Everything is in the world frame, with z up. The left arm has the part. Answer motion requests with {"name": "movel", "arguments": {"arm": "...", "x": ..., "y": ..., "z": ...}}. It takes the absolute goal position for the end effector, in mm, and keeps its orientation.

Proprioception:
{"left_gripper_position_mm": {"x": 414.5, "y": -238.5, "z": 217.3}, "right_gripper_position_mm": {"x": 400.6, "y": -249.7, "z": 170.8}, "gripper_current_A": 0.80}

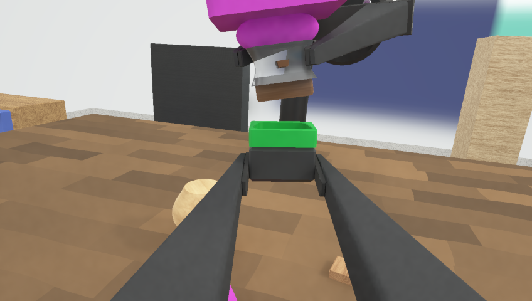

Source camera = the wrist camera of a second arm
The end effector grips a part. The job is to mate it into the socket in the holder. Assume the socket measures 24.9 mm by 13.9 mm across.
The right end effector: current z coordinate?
170.8 mm

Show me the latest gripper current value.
0.80 A
